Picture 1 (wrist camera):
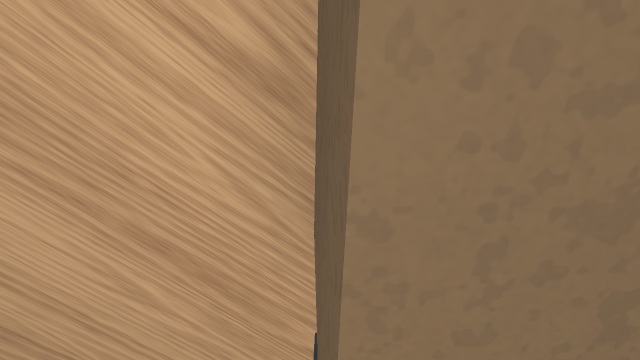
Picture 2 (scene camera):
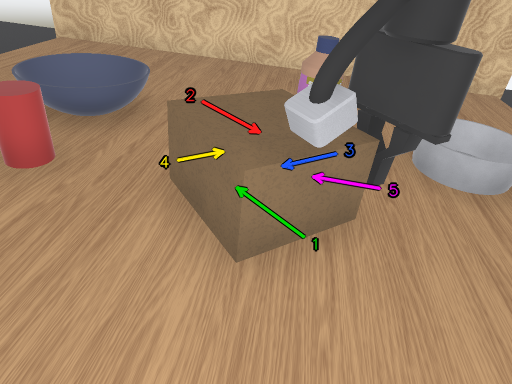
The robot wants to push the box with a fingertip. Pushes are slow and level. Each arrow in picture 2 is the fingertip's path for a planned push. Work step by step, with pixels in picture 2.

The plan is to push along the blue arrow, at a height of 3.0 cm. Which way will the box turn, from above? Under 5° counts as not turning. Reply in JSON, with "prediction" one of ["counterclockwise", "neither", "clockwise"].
Center of mass: (263, 161)
Path: (335, 153) to (283, 165)
The line of the push goes through the center of mass.
That leaves almost no lever to turn it.
Answer: {"prediction": "neither"}
